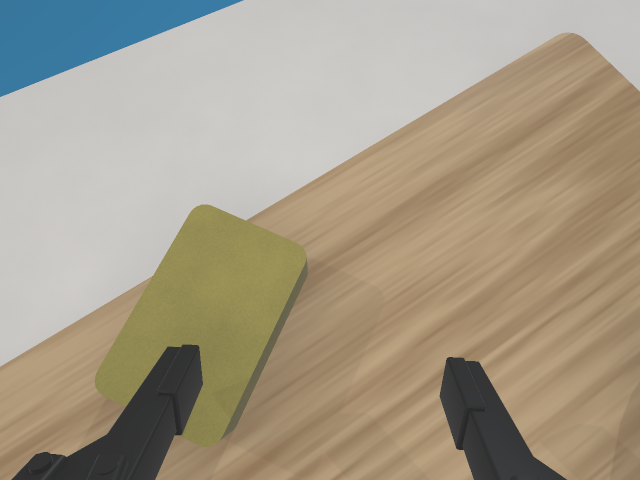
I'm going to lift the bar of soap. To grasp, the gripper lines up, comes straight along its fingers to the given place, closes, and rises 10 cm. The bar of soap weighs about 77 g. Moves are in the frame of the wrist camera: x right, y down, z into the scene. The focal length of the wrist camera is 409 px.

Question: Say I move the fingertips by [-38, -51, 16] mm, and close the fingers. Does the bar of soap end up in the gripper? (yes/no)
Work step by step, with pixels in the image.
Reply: Open fingertips: [110, 214] and [326, 223]
Their height above the table: 37 mm
Way in: clear.
Between the pads: nothing. They close 11 mm short of it.
Answer: no
